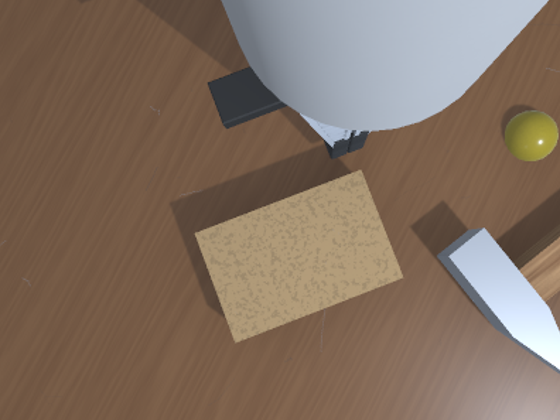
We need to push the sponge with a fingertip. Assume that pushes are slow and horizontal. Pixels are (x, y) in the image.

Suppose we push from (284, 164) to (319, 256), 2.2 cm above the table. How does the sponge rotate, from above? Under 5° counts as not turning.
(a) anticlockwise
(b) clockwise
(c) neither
b
